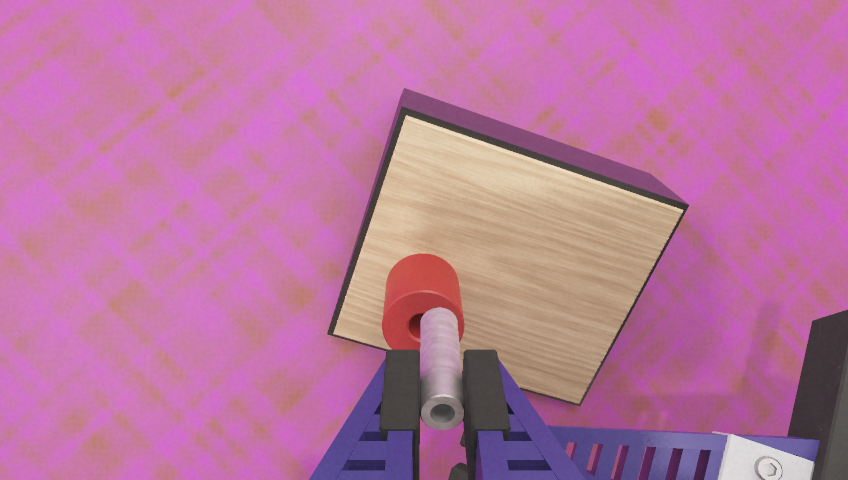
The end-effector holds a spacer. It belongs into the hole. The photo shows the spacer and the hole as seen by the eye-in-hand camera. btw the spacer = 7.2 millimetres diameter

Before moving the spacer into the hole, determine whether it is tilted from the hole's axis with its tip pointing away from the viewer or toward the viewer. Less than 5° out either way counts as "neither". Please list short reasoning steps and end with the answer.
If it were straight, the spacer would be seen about 31° from end-on
It's seen about 34° from end-on
Its tail end leans 34 - 31 = 3° away from the viewer, so its tip points toward the viewer
Answer: neither
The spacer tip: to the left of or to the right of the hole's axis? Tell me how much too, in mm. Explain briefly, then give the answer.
Tip at (438, 323), hole at (423, 327)
Gap along the axis ≈ 28.0 mm
Pushed straight in, it lands at (435, 262)
Its miss has a component of 14.3 px to the right
Scale that way ≈ 4.14 px/mm
Offset = 14.3 / 4.14 = 3.5 mm
Answer: right, 3.5 mm
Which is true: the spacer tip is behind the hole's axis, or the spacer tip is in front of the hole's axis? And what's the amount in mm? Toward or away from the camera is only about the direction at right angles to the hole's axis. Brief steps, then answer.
Tip at (438, 323), hole at (423, 327)
Gap along the axis ≈ 28.0 mm
Pushed straight in, it lands at (435, 262)
Its miss has a component of 64.9 px toward the viewer
Scale that way ≈ 3.67 px/mm
Offset = 64.9 / 3.67 = 17.7 mm
Answer: in front, 17.7 mm
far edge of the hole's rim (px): (423, 340)
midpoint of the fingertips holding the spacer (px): (441, 377)
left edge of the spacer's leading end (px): (420, 323)
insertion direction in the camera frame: [-0.01, -0.39, 0.92]
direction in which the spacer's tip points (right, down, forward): [0.00, -0.43, 0.90]
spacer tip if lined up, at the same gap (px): (424, 398)
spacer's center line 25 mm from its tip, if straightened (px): (444, 406)
